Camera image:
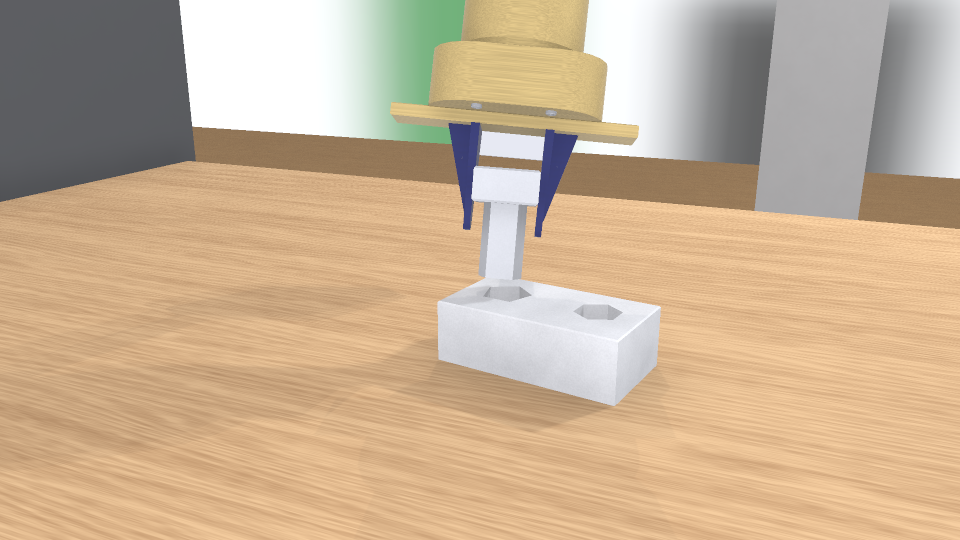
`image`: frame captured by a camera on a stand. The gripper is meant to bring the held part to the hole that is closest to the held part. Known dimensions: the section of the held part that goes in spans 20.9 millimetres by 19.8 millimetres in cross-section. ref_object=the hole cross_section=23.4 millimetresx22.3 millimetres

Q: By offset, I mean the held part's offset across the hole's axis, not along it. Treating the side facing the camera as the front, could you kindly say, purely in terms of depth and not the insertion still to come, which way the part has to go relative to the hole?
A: Toward the front
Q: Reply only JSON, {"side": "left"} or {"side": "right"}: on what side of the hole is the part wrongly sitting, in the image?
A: {"side": "left"}
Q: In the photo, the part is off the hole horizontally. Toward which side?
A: The left side
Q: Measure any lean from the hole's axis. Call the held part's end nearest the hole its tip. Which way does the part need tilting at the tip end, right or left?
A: Right
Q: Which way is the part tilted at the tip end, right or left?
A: Left
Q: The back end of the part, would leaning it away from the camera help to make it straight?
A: No
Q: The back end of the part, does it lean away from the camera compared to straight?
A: Yes
